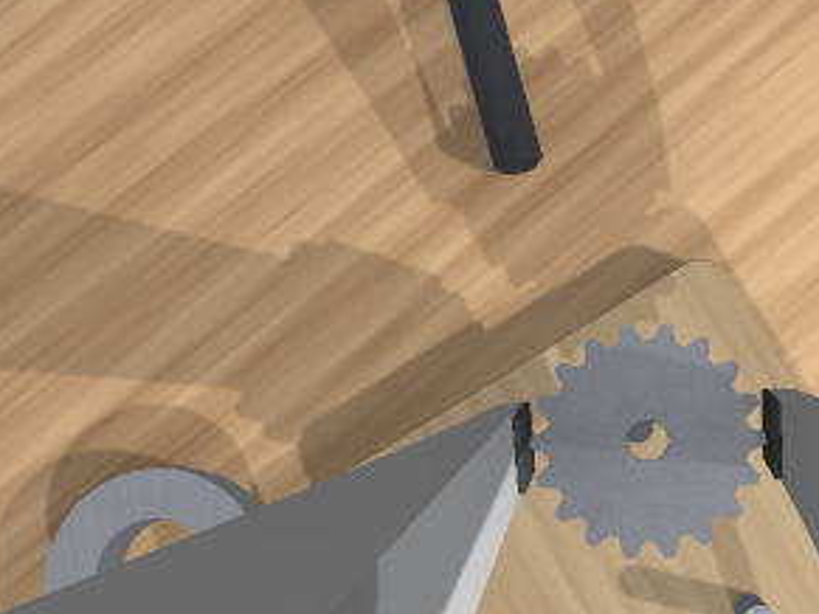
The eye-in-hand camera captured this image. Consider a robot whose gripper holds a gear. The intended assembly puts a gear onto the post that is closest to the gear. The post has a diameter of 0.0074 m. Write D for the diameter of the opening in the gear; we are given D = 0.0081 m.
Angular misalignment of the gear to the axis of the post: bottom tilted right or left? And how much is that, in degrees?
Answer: right, 0.2°
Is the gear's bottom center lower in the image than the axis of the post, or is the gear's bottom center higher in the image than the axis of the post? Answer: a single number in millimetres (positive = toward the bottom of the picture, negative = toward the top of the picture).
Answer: +3.5
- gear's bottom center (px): [647, 440]
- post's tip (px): [636, 425]
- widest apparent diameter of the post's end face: 34 px
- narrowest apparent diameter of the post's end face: 34 px
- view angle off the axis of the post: 2.4°
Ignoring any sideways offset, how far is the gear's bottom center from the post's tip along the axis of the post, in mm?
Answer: Can't tell exactly from nearly end-on: about 7 to 27 mm. A side view would help.
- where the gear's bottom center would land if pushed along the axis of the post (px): [647, 441]
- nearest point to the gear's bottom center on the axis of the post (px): [636, 423]
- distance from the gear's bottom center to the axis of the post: 4.2 mm
